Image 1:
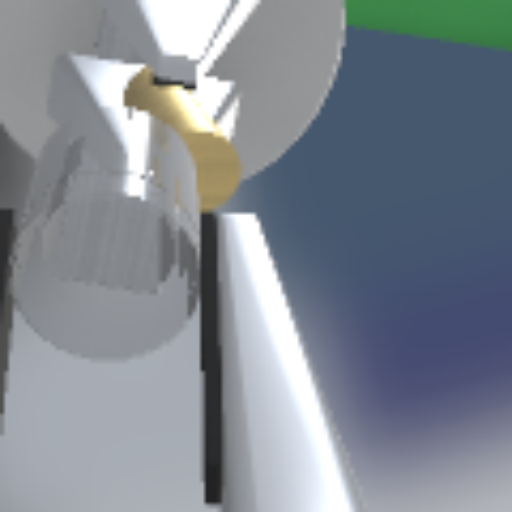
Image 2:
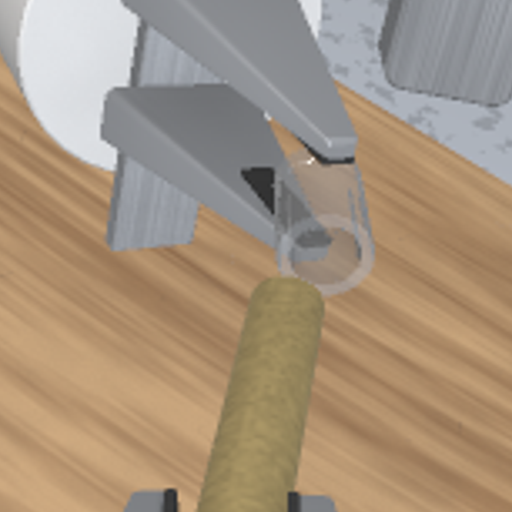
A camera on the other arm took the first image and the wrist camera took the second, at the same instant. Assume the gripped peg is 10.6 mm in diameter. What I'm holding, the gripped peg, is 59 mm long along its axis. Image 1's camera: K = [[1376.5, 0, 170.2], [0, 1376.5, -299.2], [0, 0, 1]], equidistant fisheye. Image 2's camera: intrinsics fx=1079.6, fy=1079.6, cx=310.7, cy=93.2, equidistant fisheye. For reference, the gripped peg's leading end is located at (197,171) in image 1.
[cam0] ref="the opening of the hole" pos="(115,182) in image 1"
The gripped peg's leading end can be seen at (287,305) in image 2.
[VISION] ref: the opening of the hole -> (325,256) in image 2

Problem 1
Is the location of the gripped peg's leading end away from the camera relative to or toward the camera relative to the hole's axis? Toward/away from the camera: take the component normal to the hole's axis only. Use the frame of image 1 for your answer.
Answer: away
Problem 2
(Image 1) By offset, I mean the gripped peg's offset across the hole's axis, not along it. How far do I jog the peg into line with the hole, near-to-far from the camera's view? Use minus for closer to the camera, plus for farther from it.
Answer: -9.1 mm
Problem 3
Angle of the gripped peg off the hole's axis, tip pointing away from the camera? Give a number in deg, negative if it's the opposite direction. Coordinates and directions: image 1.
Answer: -9
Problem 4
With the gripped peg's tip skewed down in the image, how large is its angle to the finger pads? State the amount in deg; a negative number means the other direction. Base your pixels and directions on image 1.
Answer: -7
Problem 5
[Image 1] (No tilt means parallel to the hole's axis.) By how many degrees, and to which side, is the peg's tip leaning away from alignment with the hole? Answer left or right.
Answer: 6 degrees, right
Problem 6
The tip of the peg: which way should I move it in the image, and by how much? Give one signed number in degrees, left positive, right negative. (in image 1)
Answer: 6°
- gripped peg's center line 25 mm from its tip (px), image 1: (176,134)
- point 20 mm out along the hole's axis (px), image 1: (122,120)
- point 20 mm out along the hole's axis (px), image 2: (333,330)
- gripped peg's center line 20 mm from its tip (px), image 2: (265,407)
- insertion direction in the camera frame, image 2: [-0.05, -0.43, 0.90]
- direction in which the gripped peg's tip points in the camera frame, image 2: [0.12, -0.49, 0.86]
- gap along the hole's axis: 27.5 mm
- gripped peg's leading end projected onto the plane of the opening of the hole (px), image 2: (282,202)
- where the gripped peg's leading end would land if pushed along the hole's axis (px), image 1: (202,263)
